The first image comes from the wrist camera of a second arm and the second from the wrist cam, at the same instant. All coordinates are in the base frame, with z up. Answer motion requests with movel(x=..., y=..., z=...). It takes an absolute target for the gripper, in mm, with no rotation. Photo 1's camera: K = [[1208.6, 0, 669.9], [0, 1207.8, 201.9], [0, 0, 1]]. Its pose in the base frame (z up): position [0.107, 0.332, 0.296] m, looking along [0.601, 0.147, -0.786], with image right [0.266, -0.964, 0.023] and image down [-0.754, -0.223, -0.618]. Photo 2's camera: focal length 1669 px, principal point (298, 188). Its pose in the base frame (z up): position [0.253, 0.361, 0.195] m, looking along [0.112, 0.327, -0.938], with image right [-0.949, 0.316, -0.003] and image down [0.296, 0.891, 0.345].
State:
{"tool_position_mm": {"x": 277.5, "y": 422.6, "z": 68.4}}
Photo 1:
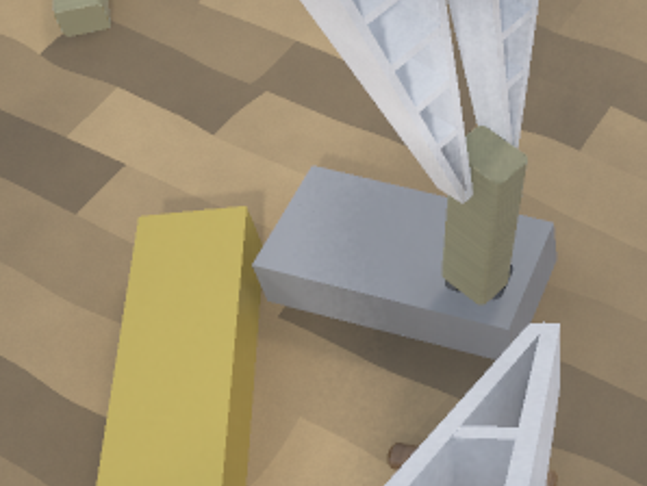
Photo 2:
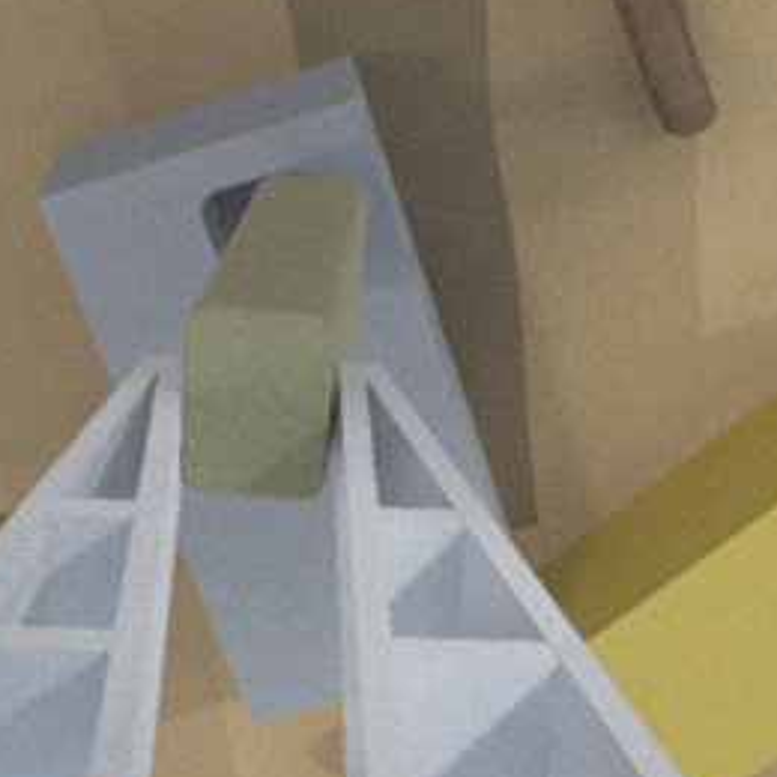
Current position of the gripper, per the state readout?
{"x": 277.5, "y": 422.6, "z": 68.4}
